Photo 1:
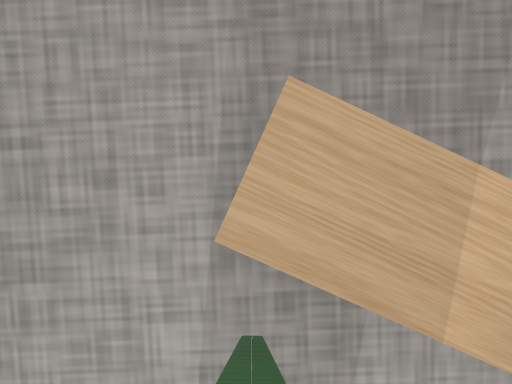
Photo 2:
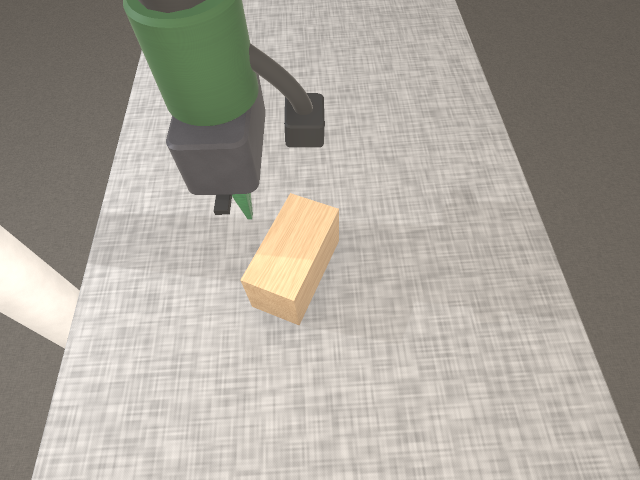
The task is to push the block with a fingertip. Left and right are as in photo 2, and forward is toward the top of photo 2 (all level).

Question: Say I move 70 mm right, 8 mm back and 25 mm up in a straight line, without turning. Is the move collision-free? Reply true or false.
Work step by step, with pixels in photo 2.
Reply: Path of the gripper's tip: [250, 217] to [317, 208]
Height above the table: 36 mm to 61 mm
After 34 mm, a finger hits the block at [280, 210].
Answer: false
